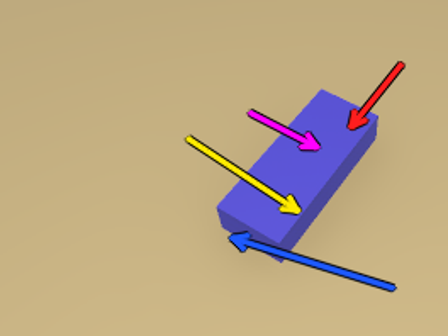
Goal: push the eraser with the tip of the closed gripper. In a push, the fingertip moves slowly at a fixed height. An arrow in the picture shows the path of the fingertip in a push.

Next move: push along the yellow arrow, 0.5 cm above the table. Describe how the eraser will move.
It slides, and turns counterclockwise by about 35° (seen from above).
